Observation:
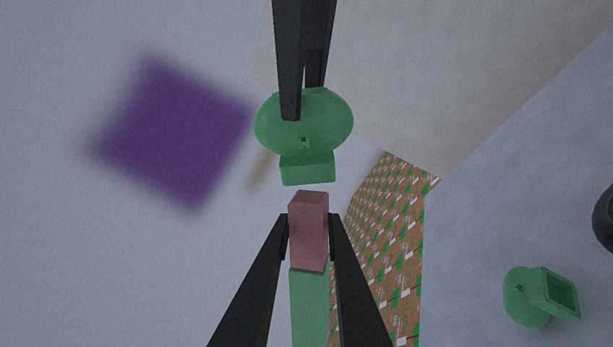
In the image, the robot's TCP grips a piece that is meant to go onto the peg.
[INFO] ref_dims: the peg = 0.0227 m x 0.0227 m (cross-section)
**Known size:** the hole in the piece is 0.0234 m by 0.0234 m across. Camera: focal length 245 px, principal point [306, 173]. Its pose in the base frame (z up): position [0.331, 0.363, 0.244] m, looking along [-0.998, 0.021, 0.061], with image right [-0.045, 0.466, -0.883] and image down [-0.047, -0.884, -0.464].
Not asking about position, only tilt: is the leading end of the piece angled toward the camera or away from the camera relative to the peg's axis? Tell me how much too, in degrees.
Away, 14°
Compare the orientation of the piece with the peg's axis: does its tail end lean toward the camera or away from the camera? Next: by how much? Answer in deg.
Toward, 14°
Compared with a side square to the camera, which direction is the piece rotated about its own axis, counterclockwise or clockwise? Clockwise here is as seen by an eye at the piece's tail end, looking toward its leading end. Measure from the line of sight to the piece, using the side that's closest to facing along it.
Clockwise
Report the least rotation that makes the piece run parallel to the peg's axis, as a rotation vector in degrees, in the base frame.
[-4, -5, 14]
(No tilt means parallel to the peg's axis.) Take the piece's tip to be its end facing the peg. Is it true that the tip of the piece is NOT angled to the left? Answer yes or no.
yes
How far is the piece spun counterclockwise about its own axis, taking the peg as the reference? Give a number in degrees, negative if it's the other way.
+13
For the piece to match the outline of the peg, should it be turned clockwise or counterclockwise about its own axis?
Clockwise
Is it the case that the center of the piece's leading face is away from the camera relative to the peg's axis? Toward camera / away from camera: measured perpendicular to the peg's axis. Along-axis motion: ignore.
Yes
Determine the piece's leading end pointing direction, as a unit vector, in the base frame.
[-0.61, -0.66, -0.44]
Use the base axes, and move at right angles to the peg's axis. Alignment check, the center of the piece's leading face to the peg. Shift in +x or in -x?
+x
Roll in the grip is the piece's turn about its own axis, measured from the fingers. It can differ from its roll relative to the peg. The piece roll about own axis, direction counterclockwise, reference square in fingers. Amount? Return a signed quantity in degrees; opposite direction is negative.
+19
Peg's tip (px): [309, 196]
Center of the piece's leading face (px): [309, 169]
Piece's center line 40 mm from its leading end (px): [301, 110]
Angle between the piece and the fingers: 21°
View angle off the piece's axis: 56°
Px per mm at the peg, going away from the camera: 0.7
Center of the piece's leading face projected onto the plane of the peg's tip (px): [309, 191]
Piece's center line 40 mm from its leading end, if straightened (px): [308, 106]
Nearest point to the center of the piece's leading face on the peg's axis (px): [308, 173]
